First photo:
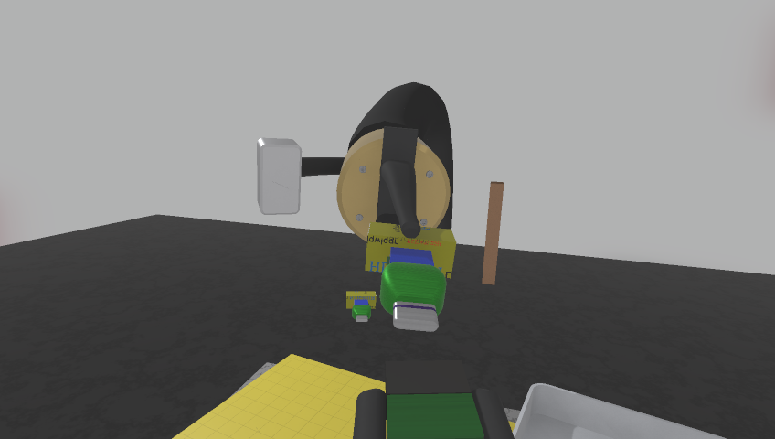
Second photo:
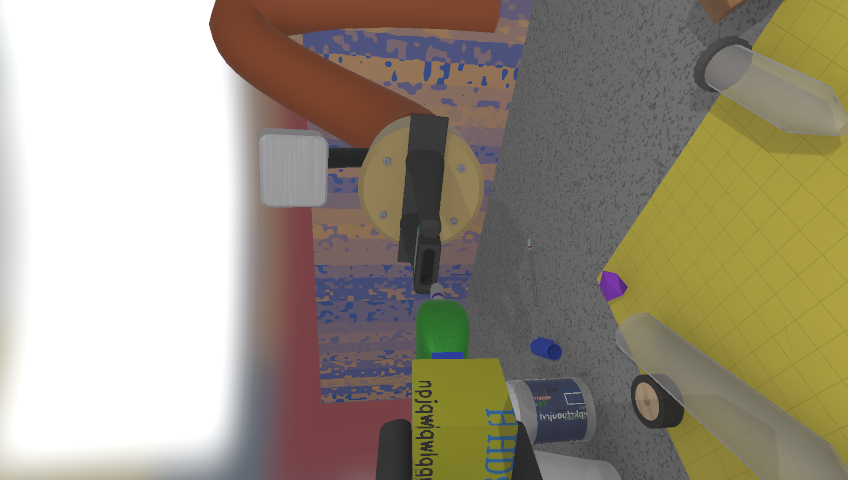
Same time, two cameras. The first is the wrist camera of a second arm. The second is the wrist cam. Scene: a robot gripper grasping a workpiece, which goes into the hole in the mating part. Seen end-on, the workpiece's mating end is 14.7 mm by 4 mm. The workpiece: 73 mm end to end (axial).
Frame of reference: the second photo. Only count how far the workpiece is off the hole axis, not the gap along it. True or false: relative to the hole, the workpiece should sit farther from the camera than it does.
False

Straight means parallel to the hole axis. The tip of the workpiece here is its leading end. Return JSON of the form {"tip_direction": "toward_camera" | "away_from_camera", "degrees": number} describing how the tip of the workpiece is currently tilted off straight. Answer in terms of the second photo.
{"tip_direction": "toward_camera", "degrees": 3}

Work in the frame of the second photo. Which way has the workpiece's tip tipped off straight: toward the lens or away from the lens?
Toward the lens, by 3°.

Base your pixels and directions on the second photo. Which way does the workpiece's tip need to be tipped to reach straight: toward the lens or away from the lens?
Away from the lens, by 3°.

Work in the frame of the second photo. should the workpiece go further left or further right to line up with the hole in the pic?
further left

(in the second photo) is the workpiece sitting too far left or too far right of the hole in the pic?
too far right

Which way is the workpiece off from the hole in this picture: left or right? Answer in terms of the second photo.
right

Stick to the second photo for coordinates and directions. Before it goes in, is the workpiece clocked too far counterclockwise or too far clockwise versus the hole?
counterclockwise
